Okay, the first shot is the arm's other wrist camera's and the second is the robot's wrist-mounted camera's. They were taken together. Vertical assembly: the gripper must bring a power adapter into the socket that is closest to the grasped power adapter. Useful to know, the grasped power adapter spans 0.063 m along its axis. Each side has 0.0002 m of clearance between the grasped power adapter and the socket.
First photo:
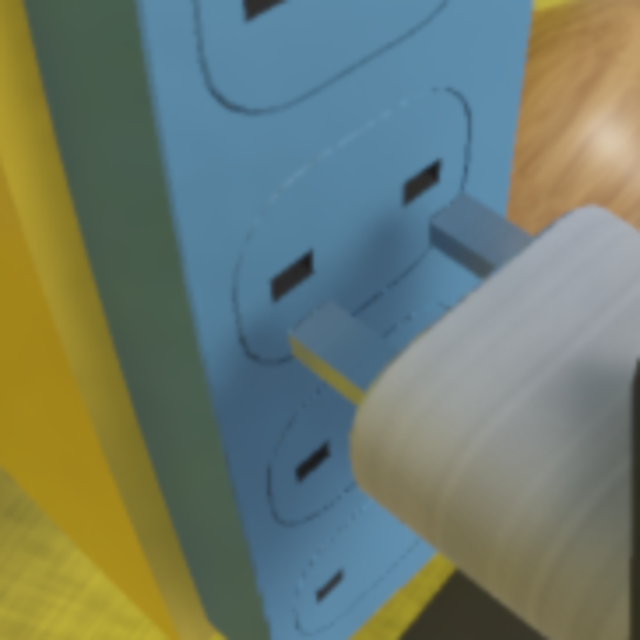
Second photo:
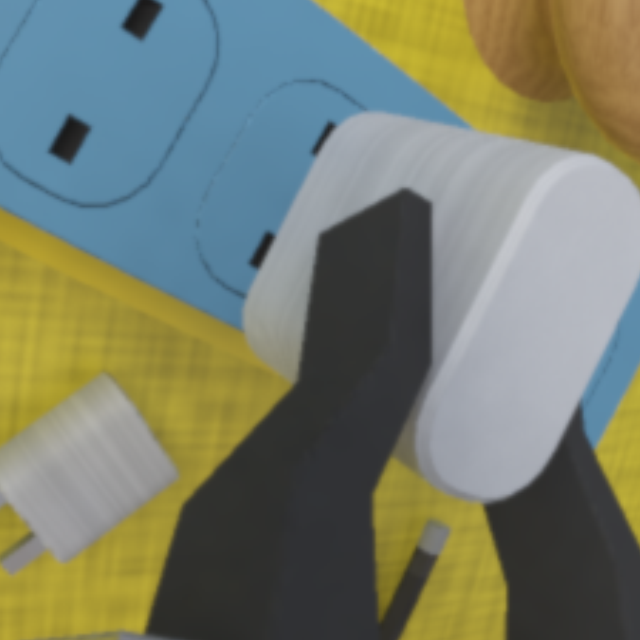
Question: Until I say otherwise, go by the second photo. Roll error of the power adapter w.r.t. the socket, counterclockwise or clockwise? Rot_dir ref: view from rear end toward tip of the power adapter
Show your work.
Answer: Across its tip, its midline runs from (254, 301) to (332, 148)
Matched to the socket, that would run from (251, 299) to (334, 150)
So it's rolled about 3° counterclockwise
Answer: Counterclockwise

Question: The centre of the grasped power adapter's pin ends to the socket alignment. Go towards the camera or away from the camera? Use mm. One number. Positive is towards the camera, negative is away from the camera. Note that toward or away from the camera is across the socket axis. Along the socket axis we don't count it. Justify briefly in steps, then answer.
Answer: The second photo: tip at (292, 224), socket at (297, 197)
The first photo: tip at (378, 268), socket at (359, 227)
Let g be the gap along the axis, d the offset away from the second photo's camera, and s the offset downward in the second photo
s ≈ 4.6 mm
In the second photo it looks 0.9 mm out along the axis: 0.52 g + 0.86 d - 0.02 s = 0.9
In the first photo it looks 4.6 mm out along the axis: 0.86 g + 0.46 d - 0.21 s = 4.6
Solving: g = 8.7 mm, d = -4.1 mm
Answer: -4.1

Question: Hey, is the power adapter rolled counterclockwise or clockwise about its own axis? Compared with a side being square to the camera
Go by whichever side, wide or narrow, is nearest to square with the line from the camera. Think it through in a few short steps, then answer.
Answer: Across its tip, its midline runs from (254, 301) to (332, 148)
Square to the camera, that would run from (258, 303) to (327, 145)
So it's rolled about 4° clockwise
Answer: Clockwise

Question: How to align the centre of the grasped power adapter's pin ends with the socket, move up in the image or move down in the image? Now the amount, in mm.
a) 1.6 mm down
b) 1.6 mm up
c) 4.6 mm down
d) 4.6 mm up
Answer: d

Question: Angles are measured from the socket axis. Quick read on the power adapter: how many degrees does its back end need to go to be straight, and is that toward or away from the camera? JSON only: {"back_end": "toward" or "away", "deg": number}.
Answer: {"back_end": "away", "deg": 2}

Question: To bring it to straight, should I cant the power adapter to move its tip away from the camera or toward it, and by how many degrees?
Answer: Tip toward the camera, 2°
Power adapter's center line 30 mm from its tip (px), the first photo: (580, 412)
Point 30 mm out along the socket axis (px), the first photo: (545, 364)
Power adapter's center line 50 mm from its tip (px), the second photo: (477, 305)
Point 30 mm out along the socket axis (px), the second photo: (394, 235)
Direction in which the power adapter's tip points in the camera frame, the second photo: [-0.56, -0.25, 0.79]
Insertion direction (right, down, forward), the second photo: [-0.59, -0.27, 0.77]
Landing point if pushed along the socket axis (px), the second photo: (269, 214)
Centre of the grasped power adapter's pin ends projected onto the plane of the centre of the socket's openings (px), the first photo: (327, 230)

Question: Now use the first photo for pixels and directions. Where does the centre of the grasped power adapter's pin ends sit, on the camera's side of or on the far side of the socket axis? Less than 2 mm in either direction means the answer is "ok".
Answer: Camera's side

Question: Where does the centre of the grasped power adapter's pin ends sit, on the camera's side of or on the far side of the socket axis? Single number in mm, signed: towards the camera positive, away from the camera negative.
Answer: 5.5
